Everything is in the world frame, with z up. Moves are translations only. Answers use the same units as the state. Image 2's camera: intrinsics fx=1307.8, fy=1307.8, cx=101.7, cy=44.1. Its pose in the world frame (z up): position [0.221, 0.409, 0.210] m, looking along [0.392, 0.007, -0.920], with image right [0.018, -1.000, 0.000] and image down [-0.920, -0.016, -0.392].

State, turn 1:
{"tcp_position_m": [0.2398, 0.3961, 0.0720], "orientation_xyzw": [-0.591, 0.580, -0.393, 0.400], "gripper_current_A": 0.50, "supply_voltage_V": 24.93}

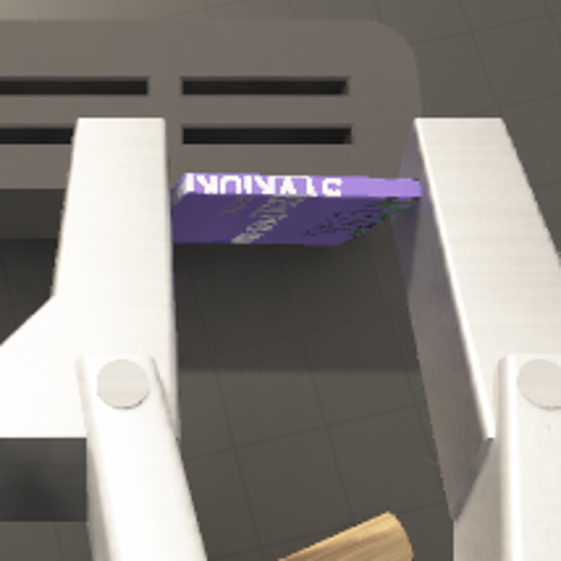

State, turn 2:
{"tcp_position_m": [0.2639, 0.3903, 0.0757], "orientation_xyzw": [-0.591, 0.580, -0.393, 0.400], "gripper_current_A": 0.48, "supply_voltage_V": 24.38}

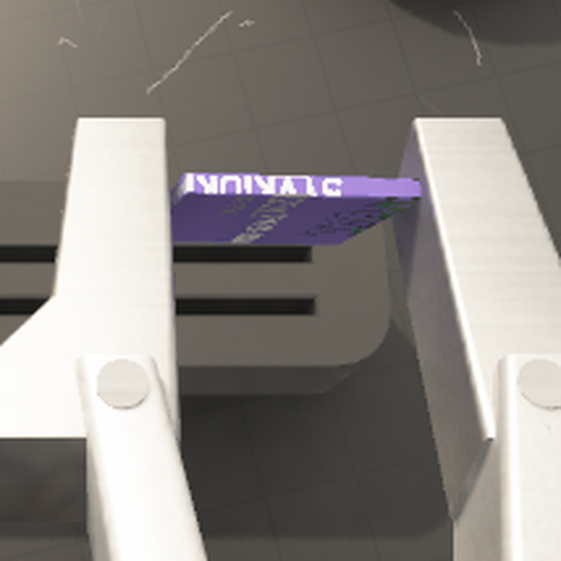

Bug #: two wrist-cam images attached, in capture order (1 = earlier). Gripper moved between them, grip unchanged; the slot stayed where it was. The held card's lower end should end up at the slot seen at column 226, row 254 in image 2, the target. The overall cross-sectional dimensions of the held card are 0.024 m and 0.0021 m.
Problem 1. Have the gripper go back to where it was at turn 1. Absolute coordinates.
[0.2398, 0.3961, 0.0720]
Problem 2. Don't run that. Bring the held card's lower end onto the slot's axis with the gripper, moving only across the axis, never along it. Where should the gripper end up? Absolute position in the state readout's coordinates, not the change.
[0.2677, 0.3898, 0.0757]
